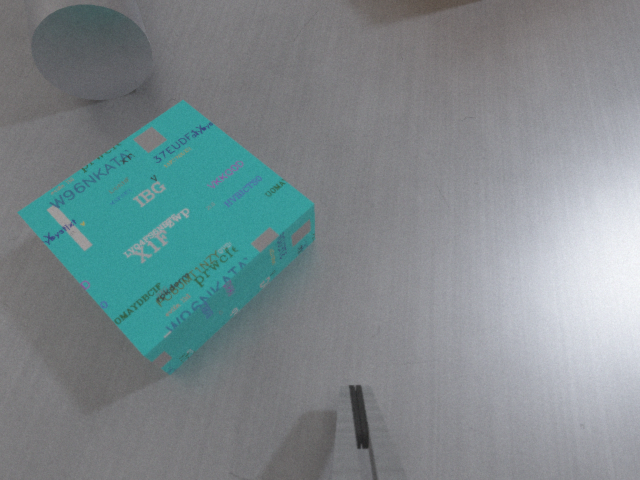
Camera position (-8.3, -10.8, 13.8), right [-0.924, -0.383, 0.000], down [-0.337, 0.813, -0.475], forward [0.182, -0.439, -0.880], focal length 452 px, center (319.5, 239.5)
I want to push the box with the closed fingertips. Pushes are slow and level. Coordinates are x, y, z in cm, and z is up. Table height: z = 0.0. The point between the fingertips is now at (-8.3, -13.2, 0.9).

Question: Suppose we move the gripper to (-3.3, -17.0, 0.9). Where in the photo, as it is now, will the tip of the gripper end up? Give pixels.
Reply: (253, 221)

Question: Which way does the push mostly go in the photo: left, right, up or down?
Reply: up

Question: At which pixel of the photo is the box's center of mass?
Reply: (177, 227)

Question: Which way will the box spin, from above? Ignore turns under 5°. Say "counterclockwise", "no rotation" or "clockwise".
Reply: counterclockwise

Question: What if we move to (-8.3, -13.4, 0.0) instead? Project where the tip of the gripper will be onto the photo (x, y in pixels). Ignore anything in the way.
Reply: (354, 391)
